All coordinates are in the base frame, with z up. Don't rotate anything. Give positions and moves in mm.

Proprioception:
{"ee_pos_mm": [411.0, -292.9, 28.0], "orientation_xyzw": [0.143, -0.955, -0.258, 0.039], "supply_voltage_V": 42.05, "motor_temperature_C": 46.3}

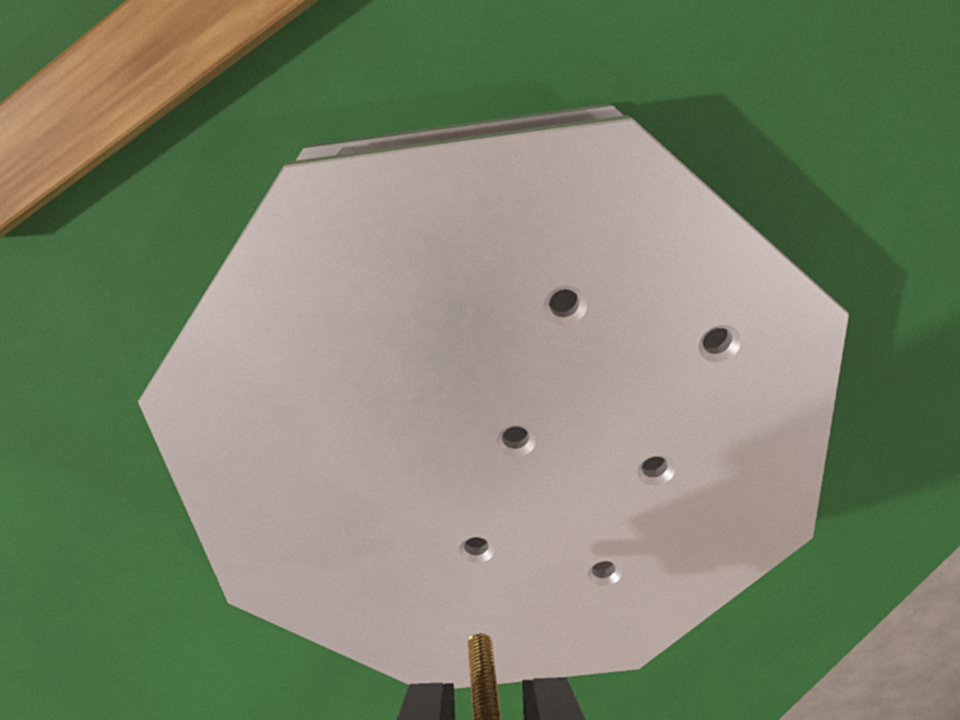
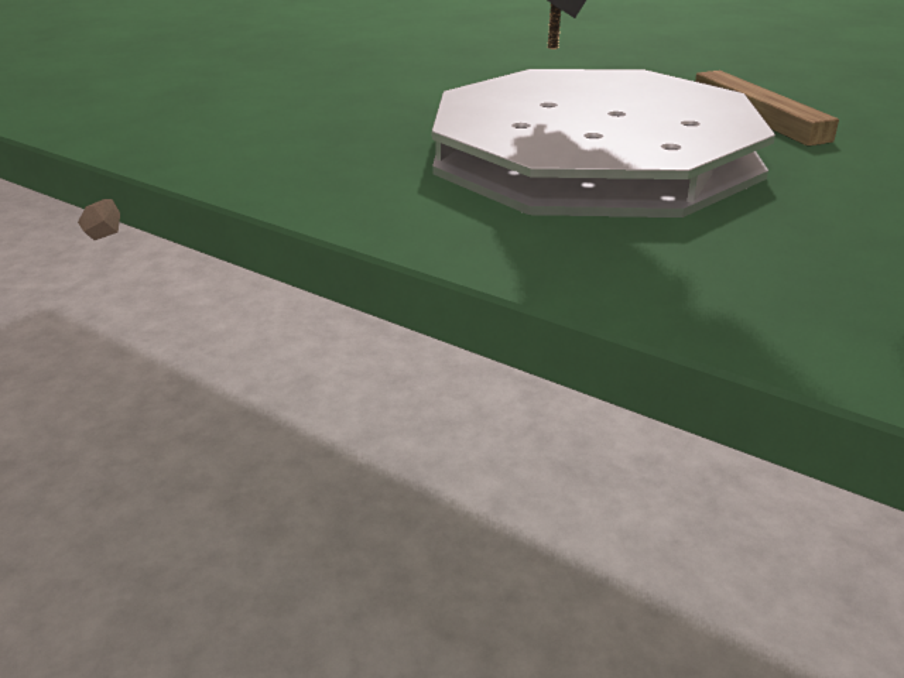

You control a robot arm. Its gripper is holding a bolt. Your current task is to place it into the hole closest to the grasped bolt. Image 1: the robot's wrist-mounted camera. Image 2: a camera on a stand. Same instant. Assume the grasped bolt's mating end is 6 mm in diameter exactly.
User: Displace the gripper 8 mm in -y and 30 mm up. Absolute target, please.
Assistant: [411.0, -300.9, 58.0]
